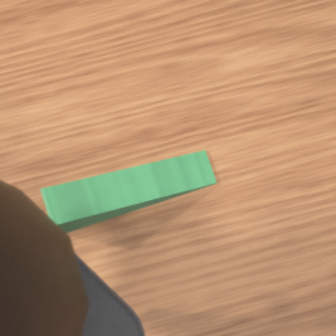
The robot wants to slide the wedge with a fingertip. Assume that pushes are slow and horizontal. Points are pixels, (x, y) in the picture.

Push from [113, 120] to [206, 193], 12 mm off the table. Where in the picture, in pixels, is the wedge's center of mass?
[110, 195]

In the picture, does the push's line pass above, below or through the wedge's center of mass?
Above it

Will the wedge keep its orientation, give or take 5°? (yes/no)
no
